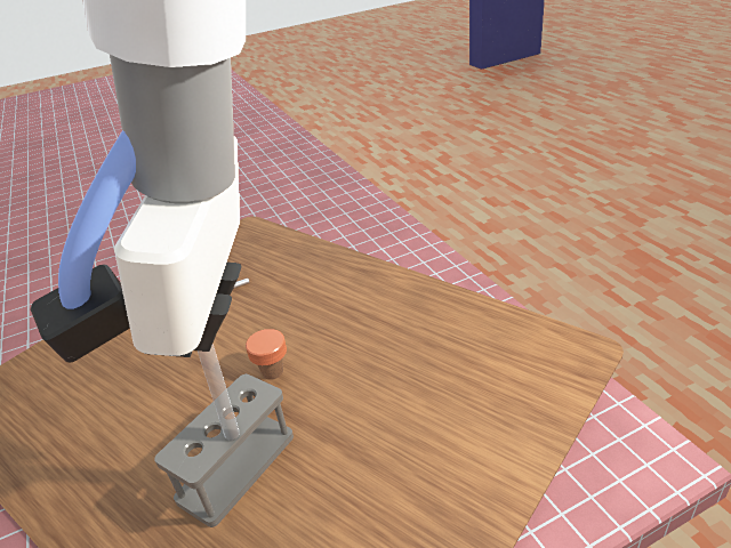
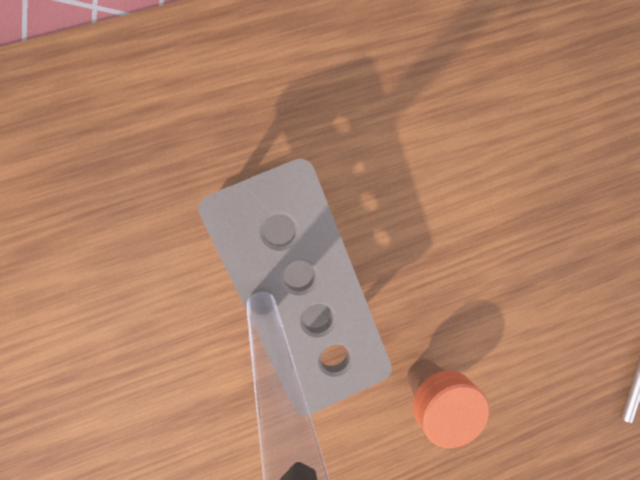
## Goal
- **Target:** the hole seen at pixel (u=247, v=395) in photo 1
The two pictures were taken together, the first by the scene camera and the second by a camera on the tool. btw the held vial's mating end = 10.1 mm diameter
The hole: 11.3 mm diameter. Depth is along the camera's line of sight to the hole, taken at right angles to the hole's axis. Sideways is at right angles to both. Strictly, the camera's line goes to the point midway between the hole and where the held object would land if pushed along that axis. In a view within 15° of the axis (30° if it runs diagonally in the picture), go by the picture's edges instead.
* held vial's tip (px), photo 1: [232, 435]
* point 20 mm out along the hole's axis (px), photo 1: [241, 375]
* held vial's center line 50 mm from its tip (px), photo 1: [214, 378]
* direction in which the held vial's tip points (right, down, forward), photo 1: [0.10, 0.85, 0.51]
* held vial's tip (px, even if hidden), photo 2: [261, 304]
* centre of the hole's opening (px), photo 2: [335, 360]
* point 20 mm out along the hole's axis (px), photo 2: [349, 391]
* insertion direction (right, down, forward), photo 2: [-0.17, -0.18, 0.97]
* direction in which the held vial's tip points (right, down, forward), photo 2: [-0.23, -0.22, 0.95]
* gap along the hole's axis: 0.5 mm
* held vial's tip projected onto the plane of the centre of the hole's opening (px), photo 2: [261, 303]
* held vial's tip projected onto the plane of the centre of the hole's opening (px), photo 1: [232, 435]
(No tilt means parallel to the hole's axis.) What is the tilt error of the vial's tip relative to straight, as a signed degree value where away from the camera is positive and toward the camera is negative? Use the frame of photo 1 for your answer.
-4.3°
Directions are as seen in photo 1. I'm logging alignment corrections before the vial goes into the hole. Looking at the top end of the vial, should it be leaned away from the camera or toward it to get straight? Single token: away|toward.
toward
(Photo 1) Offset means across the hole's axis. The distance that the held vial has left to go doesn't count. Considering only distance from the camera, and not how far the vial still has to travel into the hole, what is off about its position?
It is too close to the camera
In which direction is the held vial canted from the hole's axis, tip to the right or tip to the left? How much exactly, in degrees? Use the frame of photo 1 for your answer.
left, 1.5°
